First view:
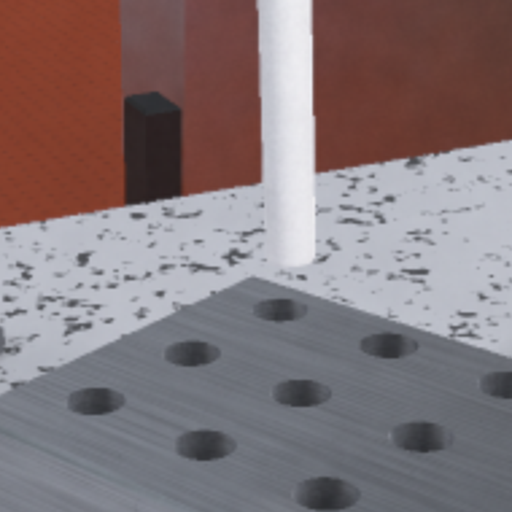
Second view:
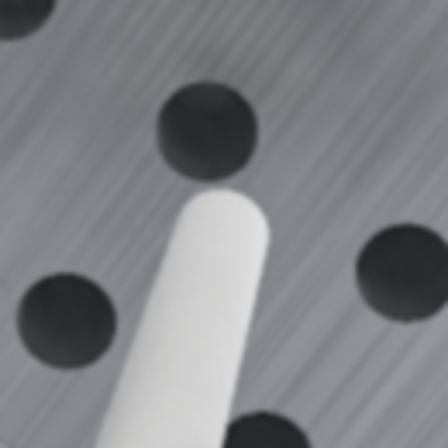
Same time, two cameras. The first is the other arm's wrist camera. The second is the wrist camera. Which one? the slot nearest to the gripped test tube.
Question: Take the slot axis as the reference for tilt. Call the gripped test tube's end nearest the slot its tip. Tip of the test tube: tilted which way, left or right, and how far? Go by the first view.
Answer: 3° to the right
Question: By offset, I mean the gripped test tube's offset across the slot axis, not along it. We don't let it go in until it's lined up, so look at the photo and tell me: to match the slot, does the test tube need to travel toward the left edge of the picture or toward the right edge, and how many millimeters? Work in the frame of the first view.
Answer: Toward the right edge, 2.8 mm
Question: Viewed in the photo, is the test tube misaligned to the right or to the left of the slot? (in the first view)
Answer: Left
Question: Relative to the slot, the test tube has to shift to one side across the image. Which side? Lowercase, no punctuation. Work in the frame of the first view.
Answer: right
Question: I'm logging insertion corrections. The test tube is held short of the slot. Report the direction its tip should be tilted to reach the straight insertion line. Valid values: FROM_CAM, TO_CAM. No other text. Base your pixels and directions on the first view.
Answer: FROM_CAM
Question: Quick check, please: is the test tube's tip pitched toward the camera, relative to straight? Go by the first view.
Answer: Yes
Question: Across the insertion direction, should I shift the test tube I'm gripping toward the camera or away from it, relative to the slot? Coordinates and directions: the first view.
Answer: I should shift it away from the camera.
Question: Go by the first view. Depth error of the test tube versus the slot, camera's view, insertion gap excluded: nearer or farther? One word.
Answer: nearer
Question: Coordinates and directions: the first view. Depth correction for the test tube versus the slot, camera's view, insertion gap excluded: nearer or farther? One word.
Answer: farther
